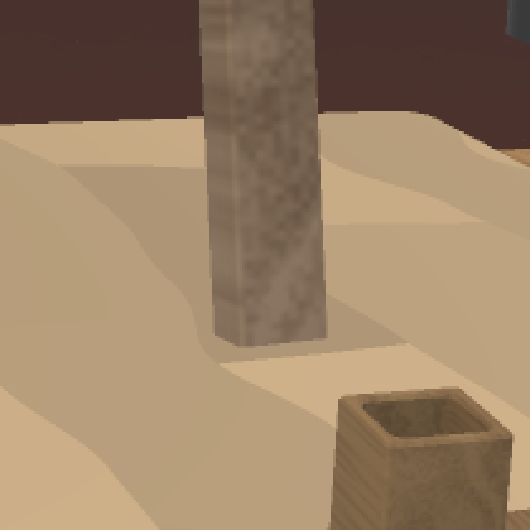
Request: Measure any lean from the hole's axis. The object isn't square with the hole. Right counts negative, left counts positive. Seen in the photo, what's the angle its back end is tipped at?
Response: 6°
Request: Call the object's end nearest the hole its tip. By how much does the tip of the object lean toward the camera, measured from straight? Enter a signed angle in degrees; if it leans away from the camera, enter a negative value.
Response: 9°
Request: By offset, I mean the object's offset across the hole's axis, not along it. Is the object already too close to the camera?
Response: Yes
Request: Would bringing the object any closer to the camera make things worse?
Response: Yes
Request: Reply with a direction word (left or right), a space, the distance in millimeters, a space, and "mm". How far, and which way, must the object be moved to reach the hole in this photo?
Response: right 16.9 mm
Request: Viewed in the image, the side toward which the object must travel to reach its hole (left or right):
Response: Right
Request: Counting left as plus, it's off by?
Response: 16.9 mm
